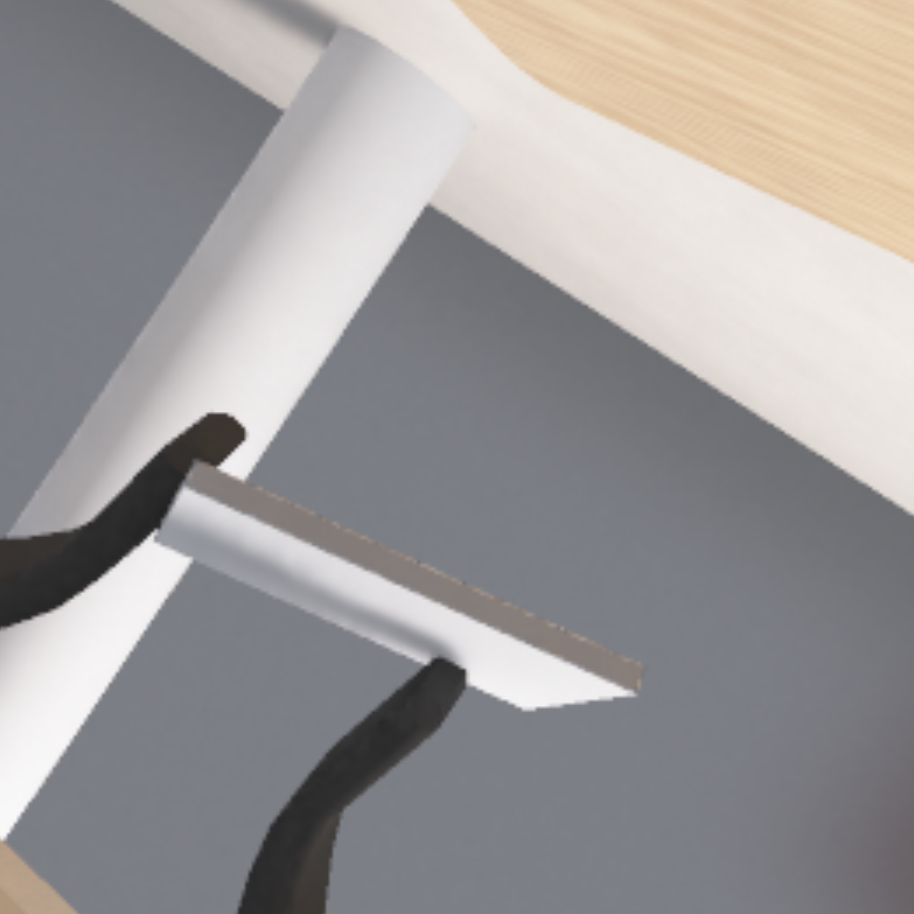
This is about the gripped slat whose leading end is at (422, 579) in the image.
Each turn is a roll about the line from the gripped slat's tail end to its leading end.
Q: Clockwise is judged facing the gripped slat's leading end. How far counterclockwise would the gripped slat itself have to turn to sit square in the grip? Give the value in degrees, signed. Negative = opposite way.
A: -23
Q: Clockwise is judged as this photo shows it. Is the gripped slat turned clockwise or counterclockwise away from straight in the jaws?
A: counterclockwise
